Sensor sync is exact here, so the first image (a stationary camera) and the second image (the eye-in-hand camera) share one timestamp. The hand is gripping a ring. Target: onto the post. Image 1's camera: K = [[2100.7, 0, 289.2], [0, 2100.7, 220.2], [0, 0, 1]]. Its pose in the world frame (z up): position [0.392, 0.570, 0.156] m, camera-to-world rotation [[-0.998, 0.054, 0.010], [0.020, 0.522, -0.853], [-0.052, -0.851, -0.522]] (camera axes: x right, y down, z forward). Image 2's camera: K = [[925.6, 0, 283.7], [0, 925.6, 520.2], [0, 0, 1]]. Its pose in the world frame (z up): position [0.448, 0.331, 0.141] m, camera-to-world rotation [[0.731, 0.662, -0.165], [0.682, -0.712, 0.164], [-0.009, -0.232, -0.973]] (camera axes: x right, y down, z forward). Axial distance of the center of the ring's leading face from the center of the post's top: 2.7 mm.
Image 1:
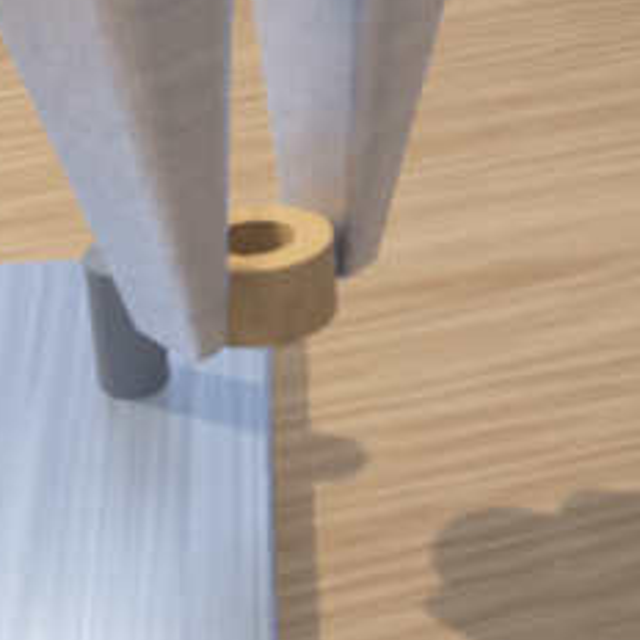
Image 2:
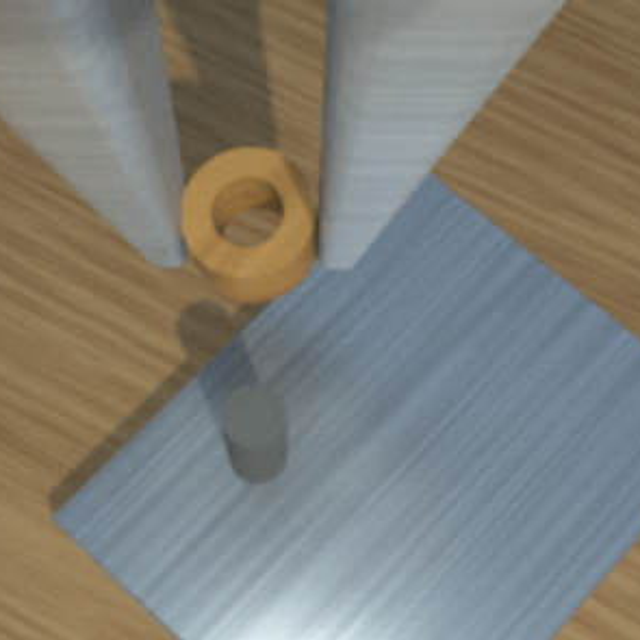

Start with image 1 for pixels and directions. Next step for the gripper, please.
Swing the ring's back end 8° toward the camera, pivoting on its leading end. Shift the ring 15.2 mm left and 19.2 mm away from the camera. Then push it straight on.
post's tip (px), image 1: (120, 255)
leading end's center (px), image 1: (259, 313)
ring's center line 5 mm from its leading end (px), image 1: (255, 272)
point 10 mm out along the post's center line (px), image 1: (112, 182)
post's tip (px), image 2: (253, 415)
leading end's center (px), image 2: (255, 241)
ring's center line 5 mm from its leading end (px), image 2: (251, 226)
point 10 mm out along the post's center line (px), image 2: (250, 388)
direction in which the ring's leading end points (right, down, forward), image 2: [0.09, 0.12, 0.99]
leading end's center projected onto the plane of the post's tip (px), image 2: (256, 251)
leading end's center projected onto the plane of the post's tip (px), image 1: (260, 334)

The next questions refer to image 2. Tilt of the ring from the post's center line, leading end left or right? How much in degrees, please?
right, 5°

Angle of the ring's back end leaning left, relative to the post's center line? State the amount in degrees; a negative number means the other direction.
+5

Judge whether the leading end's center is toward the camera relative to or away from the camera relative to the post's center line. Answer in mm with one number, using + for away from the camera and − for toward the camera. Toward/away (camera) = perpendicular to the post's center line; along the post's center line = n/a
+24.3

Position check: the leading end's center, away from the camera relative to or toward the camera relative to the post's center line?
away
